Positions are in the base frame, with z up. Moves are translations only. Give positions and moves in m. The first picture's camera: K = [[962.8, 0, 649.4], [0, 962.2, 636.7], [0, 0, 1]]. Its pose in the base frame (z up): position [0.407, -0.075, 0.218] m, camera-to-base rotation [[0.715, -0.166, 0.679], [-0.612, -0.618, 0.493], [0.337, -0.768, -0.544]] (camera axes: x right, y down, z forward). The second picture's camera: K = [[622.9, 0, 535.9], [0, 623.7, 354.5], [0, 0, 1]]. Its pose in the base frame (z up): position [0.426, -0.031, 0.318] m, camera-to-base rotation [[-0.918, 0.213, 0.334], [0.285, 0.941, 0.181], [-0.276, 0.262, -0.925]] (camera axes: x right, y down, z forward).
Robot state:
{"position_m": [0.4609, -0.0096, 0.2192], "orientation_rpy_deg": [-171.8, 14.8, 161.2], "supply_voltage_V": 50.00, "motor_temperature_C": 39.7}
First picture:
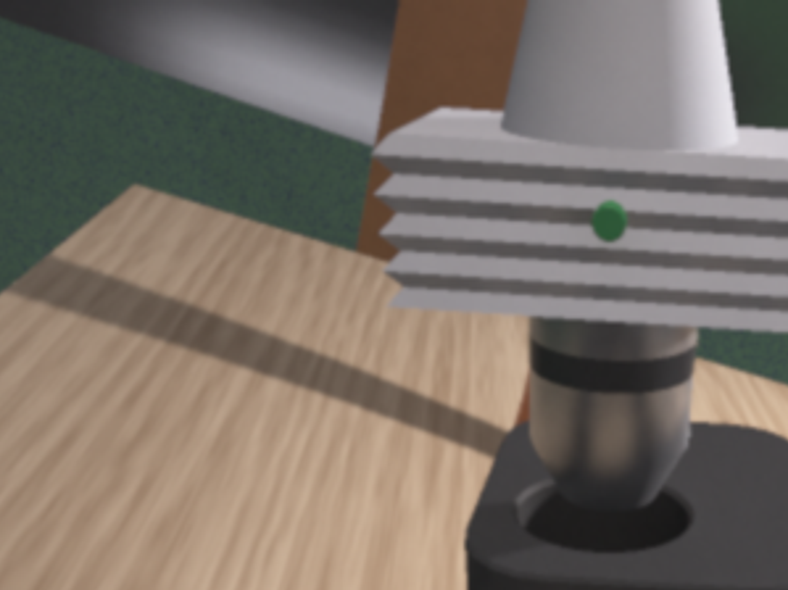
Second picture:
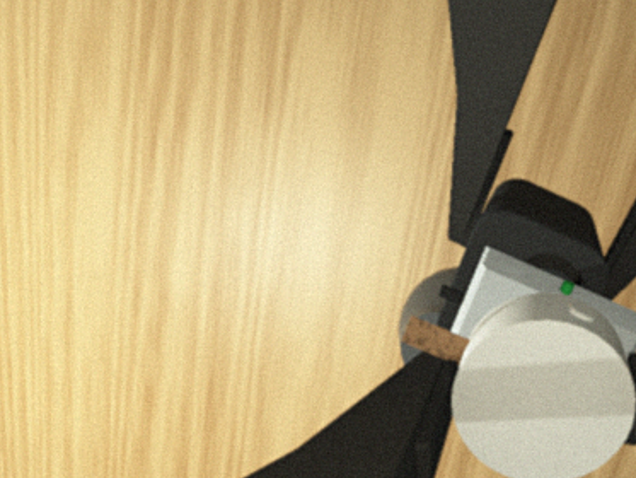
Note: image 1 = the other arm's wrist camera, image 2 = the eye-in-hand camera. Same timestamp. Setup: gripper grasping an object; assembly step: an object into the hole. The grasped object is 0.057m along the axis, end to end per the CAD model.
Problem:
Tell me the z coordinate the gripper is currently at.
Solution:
0.2192 m

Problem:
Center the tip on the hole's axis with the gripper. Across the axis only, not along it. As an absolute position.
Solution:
[0.4605, -0.0096, 0.2191]
